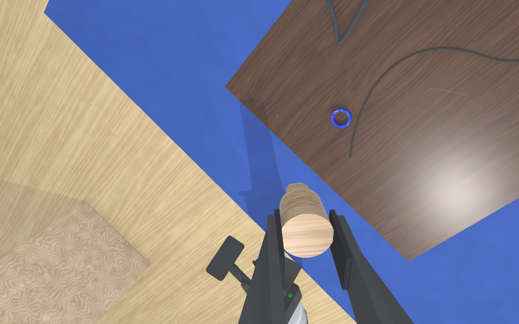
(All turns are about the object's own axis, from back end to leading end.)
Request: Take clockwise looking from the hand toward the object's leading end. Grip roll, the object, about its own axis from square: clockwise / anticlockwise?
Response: anticlockwise
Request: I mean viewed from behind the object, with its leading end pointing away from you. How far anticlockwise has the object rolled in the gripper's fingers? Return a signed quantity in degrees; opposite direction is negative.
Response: 6
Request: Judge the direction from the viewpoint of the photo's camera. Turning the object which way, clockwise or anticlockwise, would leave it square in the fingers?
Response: clockwise
